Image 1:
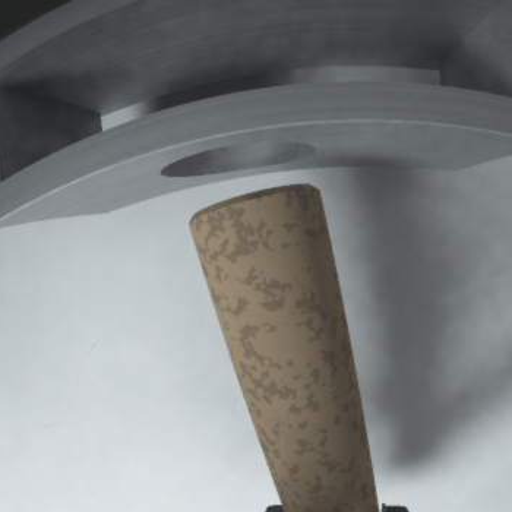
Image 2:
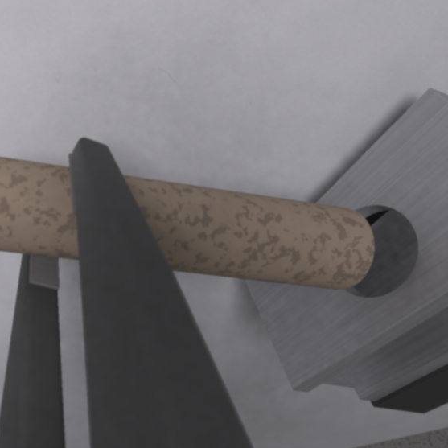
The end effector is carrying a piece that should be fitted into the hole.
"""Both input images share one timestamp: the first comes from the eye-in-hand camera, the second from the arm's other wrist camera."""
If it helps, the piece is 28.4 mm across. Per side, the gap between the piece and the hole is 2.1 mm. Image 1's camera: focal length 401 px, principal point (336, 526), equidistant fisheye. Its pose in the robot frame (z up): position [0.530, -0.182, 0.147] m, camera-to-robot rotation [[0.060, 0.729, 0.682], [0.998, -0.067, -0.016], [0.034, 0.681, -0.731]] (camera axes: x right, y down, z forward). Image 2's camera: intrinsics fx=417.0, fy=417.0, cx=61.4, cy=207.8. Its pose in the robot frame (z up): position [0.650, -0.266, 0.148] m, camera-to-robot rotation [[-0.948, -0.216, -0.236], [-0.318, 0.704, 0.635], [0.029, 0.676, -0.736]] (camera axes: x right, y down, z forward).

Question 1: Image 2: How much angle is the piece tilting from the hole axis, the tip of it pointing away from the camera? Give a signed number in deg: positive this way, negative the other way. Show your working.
Tip at (341, 248)
50 mm back along its center line: (207, 231)
If it were straight, that would be at (217, 218)
The difference has a component of 7.2 px away from the camera
At about 1.81 px/mm, that's 7.2 / 1.81 = 4.0 mm
Its rear end leans asin(4.0 / 50) = 5° that way, so its tip points towards the camera
Answer: -5
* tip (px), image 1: (251, 198)
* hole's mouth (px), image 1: (238, 159)
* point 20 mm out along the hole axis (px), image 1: (248, 243)
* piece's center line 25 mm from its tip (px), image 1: (278, 300)
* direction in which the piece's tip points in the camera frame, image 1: [-0.18, -0.71, -0.68]
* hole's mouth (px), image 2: (367, 250)
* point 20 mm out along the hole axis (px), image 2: (321, 239)
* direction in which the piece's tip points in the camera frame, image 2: [0.98, 0.13, 0.15]
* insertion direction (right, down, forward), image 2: [0.95, 0.22, 0.24]
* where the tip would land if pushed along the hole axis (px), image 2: (363, 253)
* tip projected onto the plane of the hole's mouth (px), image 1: (247, 158)
